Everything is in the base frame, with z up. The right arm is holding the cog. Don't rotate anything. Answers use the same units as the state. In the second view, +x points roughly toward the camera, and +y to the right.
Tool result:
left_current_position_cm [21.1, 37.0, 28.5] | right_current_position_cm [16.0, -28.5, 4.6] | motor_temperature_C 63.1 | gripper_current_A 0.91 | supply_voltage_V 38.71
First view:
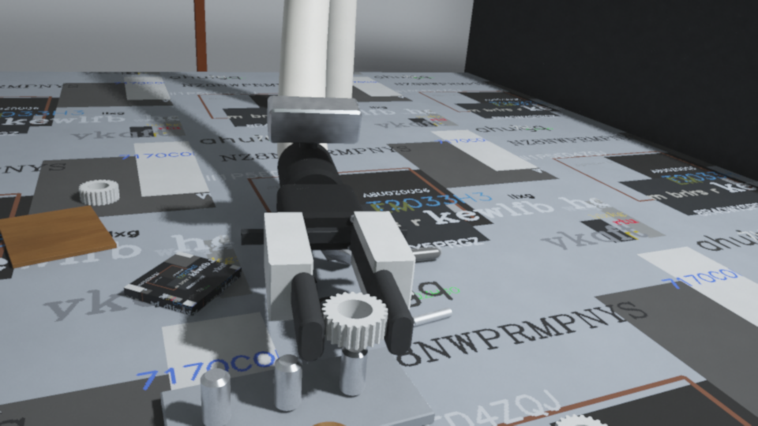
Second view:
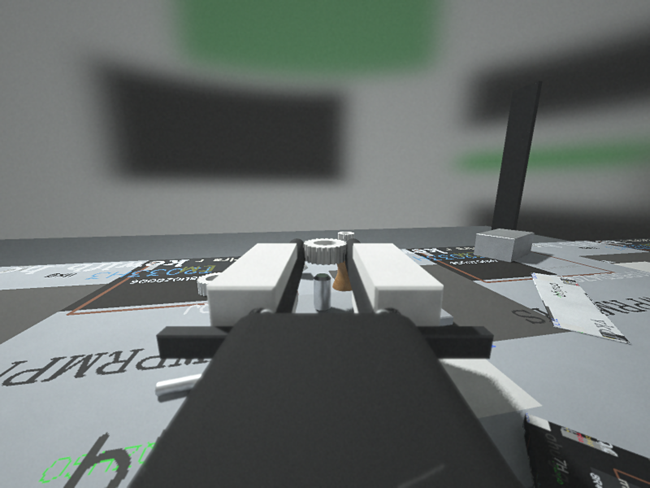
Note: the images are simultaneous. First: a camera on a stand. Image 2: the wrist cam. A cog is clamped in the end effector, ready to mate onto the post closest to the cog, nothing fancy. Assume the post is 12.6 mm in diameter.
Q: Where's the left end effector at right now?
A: [21.1, 37.0, 28.5]

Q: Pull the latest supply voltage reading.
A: 38.71 V
